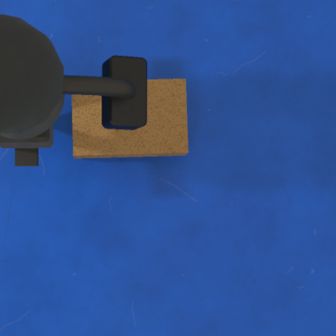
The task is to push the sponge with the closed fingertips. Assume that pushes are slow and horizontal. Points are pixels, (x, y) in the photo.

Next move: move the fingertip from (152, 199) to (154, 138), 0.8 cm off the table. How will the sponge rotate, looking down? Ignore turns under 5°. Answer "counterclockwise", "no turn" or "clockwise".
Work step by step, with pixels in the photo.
In the photo, it goes mostly up.
The center of mass is at (129, 119).
The push's line passes right of the center of mass.
Pushing up, right of the center of mass, turns it counterclockwise.
Answer: counterclockwise
